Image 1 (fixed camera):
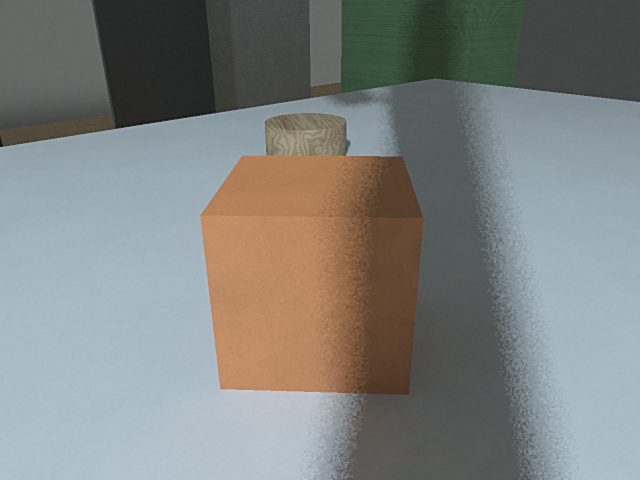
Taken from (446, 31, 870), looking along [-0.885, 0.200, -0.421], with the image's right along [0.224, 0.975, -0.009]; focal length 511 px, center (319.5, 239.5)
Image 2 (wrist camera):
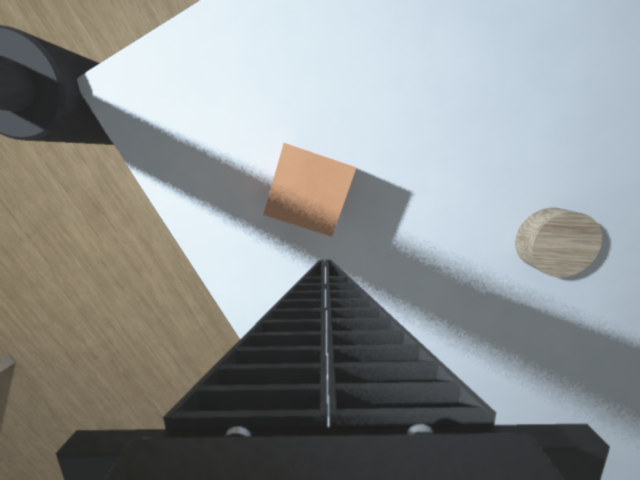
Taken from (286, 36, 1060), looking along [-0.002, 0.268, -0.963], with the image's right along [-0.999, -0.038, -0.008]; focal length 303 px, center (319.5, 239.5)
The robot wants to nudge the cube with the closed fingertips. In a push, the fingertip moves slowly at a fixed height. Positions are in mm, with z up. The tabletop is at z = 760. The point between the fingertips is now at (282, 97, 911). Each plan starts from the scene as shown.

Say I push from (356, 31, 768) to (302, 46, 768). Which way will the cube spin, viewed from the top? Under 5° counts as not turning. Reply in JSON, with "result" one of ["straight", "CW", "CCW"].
{"result": "CW"}

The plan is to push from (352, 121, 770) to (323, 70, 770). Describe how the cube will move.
It slides, and turns clockwise by about 20° (seen from above).

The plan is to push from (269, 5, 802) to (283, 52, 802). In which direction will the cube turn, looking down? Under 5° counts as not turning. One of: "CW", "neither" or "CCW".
CW

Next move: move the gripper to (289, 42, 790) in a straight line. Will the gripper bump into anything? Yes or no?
Yes

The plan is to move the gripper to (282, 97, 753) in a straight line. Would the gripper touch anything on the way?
Yes

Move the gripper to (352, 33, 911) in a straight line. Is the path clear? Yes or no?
Yes
